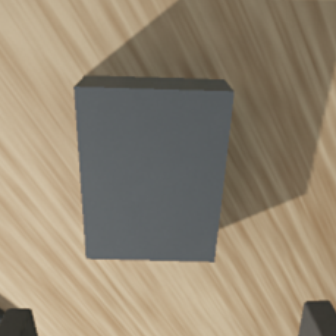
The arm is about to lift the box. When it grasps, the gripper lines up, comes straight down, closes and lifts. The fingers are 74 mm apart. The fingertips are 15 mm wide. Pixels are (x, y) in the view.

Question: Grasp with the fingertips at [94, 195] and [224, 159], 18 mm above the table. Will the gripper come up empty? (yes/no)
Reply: yes
